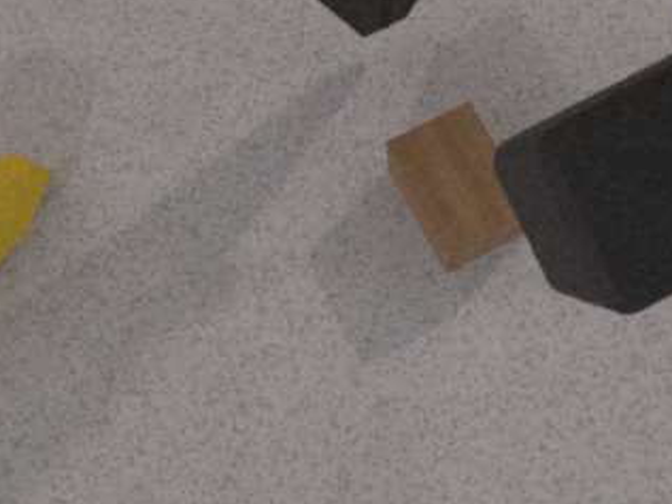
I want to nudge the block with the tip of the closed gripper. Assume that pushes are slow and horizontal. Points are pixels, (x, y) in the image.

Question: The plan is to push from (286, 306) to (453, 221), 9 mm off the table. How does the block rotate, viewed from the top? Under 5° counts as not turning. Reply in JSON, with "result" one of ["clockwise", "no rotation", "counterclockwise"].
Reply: {"result": "counterclockwise"}
